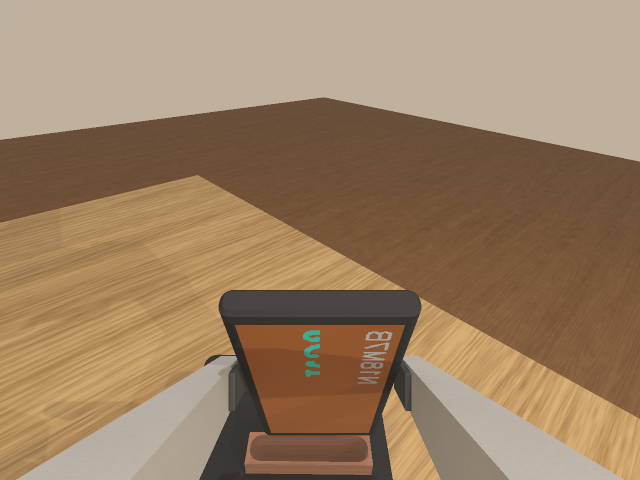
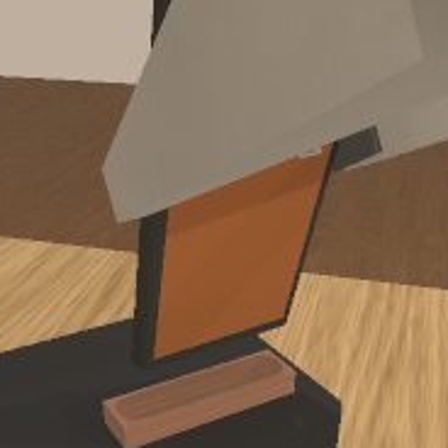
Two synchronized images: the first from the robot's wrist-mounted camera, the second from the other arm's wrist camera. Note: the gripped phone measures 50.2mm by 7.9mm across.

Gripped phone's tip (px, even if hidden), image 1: [319, 426]
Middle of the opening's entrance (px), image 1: [309, 448]
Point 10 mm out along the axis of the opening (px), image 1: [309, 435]
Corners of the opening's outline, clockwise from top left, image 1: [252, 434], [366, 436], [369, 462], [248, 460]
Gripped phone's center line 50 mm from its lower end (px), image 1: [319, 383]
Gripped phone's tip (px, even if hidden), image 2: [211, 340]
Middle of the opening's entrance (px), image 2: [202, 385]
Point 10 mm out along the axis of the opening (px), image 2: [202, 357]
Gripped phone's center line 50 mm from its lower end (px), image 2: [238, 195]
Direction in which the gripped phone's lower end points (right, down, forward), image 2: [-0.12, 0.64, 0.76]
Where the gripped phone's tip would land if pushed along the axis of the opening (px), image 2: [211, 378]
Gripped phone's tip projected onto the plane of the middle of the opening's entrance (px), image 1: [319, 443]

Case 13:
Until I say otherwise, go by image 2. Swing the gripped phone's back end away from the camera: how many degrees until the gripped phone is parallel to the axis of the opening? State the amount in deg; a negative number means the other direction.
16

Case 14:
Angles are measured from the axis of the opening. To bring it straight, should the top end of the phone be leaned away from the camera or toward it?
Lean it 16 degrees away from the camera.

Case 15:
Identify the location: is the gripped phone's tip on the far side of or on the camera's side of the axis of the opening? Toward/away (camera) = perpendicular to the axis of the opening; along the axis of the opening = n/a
Far side

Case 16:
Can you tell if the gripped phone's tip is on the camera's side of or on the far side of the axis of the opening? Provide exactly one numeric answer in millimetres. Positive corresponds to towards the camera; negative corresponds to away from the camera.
-4.1

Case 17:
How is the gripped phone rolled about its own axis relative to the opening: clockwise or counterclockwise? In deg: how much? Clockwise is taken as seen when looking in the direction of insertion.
0°

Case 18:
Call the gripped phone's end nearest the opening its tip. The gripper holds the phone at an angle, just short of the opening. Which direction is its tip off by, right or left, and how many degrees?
Left, 7 degrees

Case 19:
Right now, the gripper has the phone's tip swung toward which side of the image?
Left

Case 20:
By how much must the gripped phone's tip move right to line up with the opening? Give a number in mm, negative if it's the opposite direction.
-2.9

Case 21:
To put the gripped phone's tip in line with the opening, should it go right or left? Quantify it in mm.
Left, 2.9 mm

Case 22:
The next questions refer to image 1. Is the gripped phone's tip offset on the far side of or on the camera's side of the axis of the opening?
Far side
